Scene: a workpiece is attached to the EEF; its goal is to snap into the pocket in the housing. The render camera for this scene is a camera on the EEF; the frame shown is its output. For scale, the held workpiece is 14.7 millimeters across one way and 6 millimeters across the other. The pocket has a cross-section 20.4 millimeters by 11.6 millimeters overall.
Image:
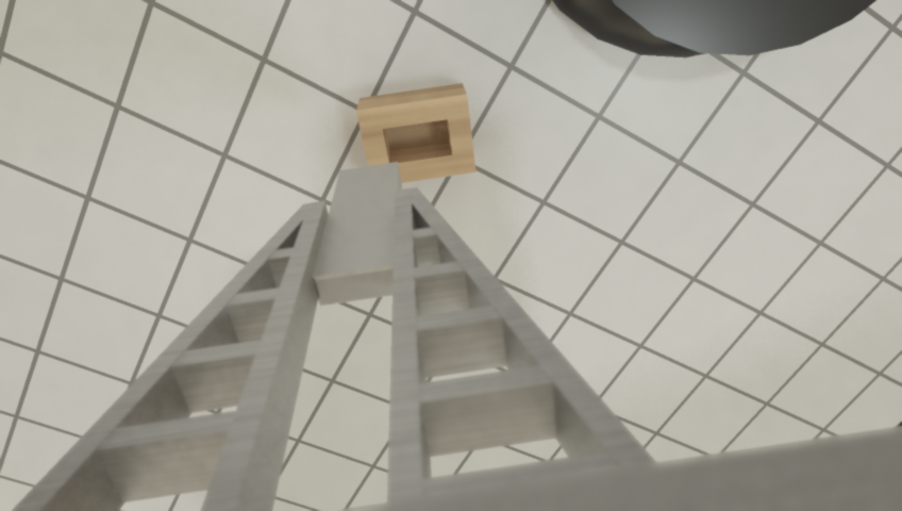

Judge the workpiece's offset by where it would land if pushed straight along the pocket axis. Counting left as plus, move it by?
-13.0 mm

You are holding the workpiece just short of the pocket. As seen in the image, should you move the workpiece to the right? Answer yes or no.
Yes

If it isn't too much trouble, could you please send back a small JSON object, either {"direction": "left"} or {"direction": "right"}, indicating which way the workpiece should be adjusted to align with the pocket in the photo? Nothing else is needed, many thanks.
{"direction": "right"}

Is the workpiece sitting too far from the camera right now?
No

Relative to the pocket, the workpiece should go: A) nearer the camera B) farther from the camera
B
